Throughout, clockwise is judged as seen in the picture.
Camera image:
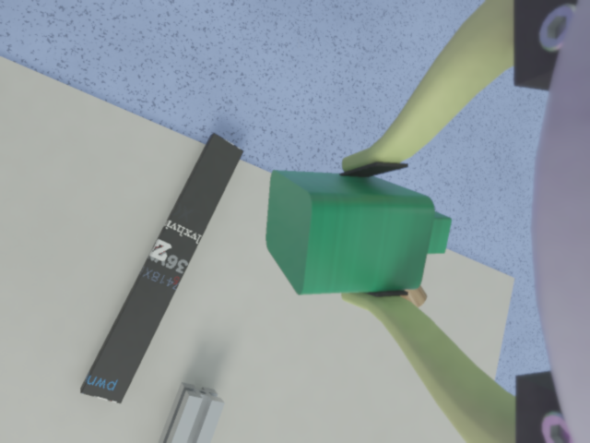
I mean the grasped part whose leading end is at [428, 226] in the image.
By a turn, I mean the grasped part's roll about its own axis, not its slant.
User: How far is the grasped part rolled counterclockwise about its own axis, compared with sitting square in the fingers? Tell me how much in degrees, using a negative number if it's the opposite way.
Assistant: -17
